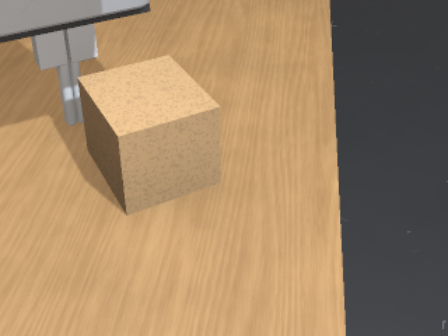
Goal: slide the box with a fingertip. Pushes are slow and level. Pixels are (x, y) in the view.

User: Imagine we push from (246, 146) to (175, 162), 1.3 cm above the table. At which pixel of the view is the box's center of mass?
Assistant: (149, 130)

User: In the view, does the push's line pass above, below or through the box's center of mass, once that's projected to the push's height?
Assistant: Below it

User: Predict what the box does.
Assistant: It slides, and turns clockwise by about 30° (seen from above).
